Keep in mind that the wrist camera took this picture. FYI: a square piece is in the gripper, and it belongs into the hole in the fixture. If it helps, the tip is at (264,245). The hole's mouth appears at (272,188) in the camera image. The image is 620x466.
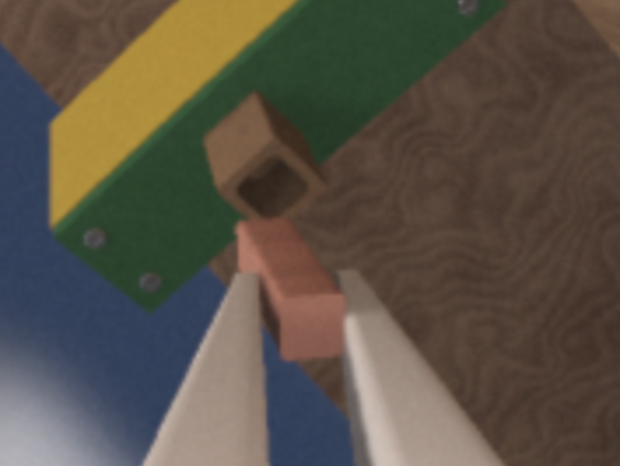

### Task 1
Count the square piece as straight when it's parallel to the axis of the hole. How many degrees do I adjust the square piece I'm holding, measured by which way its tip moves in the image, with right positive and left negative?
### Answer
4°

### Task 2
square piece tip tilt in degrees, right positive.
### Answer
-4

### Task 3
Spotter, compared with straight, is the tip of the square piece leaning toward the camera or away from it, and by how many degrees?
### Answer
Away from the camera, 13°
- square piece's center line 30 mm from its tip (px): (303,310)
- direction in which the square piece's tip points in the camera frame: [-0.15, -0.38, 0.91]
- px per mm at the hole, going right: 6.1
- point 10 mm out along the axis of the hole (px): (283,217)
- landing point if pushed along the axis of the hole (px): (251,202)
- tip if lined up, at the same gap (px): (287,230)
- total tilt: 13°
